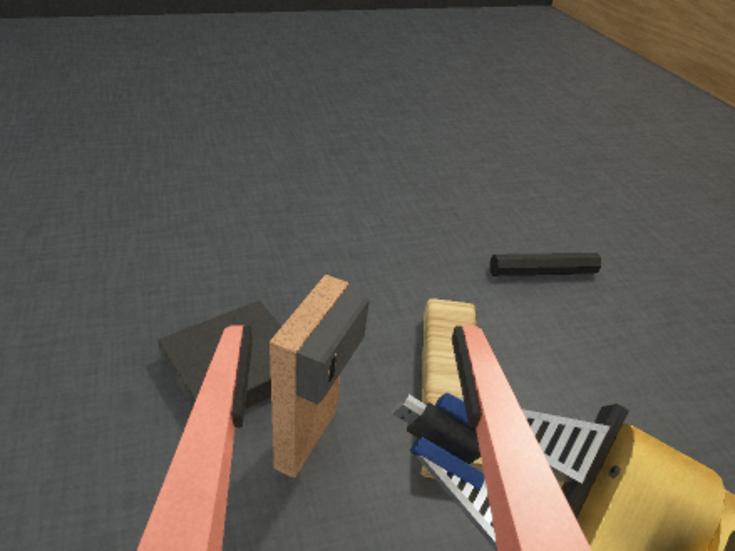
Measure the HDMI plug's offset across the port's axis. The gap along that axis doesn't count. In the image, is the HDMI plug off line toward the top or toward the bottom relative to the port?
Toward the bottom
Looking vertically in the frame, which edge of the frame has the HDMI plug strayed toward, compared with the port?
The bottom edge
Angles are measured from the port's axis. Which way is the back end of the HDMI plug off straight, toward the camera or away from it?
Away from the camera, by 19°.
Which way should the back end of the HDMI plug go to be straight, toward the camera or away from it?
Toward the camera, by 19°.
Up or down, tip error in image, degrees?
Up 9°
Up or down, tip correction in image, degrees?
Down 9°
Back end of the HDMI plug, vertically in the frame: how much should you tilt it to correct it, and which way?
9°, up
